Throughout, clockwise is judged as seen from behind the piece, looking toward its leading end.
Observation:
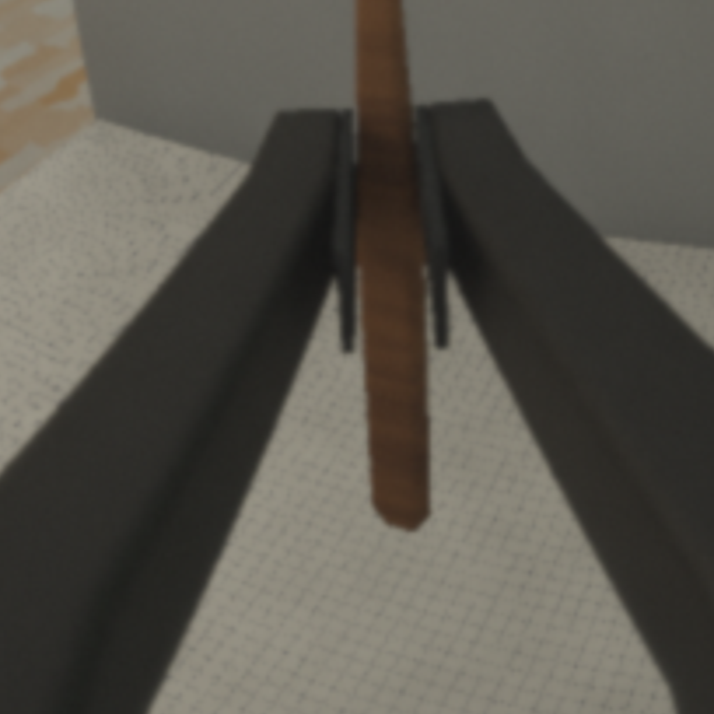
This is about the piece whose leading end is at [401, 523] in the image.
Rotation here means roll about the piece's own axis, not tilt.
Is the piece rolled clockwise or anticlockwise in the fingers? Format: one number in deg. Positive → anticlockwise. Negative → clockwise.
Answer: -30
